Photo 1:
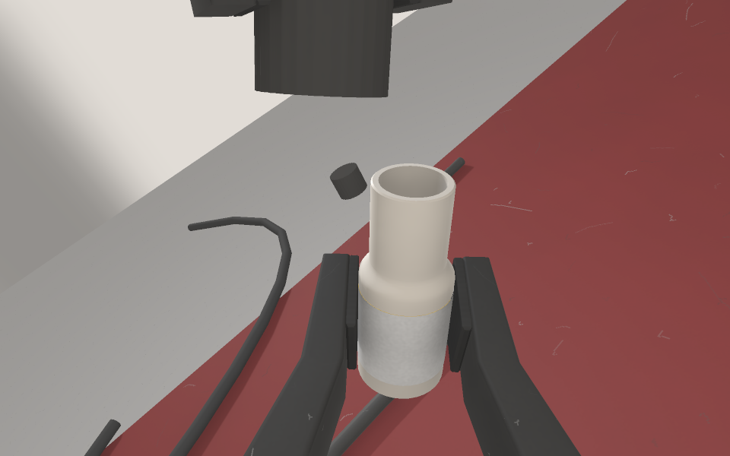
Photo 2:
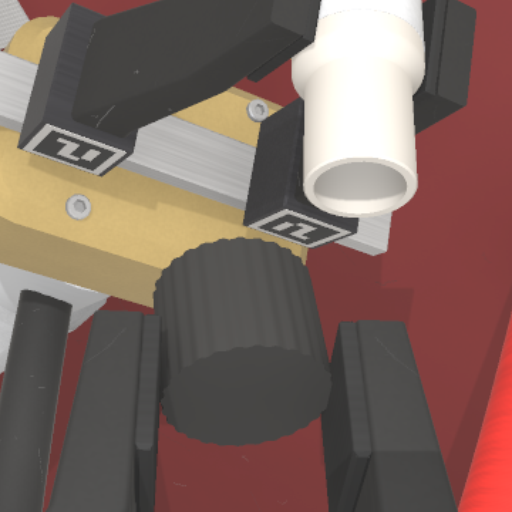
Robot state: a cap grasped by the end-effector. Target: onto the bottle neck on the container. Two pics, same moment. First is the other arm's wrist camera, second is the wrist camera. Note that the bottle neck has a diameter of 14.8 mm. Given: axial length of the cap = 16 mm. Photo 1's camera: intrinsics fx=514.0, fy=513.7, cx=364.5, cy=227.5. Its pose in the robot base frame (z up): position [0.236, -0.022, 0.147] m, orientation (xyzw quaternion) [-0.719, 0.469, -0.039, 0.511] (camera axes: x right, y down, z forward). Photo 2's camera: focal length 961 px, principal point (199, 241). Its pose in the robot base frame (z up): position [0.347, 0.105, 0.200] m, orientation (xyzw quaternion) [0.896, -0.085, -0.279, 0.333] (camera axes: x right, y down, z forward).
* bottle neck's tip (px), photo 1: (413, 180)
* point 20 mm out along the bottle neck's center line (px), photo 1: (421, 64)

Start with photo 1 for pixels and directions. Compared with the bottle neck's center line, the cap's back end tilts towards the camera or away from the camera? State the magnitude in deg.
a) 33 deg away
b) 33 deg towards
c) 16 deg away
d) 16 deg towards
c

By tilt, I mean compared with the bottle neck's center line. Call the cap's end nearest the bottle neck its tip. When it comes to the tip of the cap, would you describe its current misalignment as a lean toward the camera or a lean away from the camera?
Toward
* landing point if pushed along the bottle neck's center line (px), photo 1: (325, 196)
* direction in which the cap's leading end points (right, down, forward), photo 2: [-0.09, -0.72, 0.69]
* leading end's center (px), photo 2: (232, 292)

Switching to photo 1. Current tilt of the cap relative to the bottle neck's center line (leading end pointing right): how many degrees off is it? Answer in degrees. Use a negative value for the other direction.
-2

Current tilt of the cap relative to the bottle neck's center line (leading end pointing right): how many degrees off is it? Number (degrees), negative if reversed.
-2
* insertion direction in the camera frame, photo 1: [-0.01, 0.85, 0.53]
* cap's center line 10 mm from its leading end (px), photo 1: (323, 19)

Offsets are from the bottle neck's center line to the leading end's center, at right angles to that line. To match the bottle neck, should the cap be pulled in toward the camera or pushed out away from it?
Pushed out

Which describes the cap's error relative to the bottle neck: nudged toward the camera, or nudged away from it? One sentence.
It's nudged toward the camera.
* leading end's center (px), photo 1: (322, 93)
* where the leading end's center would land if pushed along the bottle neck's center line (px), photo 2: (238, 176)
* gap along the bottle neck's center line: 17.2 mm
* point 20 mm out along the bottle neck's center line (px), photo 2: (362, 326)
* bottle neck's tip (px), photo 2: (359, 188)
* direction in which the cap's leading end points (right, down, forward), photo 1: [-0.05, 0.96, 0.29]
